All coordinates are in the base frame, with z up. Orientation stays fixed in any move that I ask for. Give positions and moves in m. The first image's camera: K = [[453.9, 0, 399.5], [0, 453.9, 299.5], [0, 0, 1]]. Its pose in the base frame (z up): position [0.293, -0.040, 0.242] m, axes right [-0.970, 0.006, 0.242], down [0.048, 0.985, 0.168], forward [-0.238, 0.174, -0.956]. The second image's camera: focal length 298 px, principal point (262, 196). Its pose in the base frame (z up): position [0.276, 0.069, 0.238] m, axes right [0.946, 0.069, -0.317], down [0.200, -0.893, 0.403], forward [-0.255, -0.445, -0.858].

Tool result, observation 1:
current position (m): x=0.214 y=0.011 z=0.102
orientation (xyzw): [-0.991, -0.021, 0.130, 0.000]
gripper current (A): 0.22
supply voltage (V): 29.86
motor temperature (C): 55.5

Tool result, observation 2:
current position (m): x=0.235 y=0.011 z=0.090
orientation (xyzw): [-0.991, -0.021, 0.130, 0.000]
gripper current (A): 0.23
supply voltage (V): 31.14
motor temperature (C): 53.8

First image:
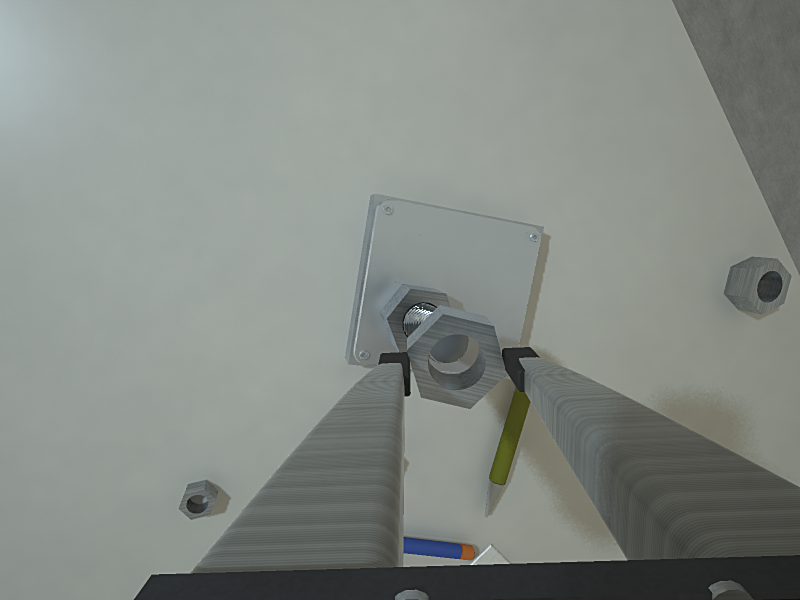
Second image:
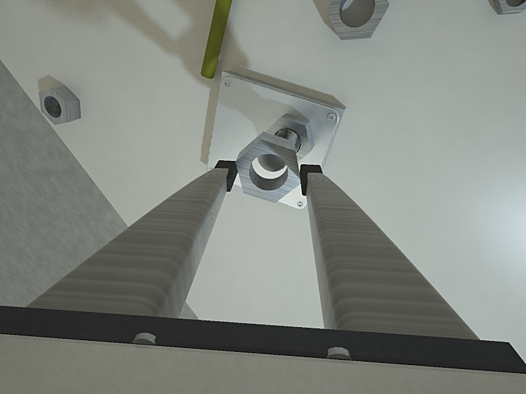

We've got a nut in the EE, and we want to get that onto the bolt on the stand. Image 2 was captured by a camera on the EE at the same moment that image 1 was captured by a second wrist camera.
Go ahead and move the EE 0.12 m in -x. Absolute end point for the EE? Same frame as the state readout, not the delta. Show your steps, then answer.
Now at x=0.235 y=0.011 z=0.090
Move by x=-0.120 y=0.000 z=0.000
x: 0.235 - 0.120 = 0.115
y: 0.011 + 0.000 = 0.011
z: 0.090 + 0.000 = 0.090
=> x=0.115 y=0.011 z=0.090
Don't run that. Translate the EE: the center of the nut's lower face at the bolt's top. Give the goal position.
x=0.233 y=0.011 z=0.081
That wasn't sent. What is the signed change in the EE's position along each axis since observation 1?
x=0.021 y=0.000 z=-0.012
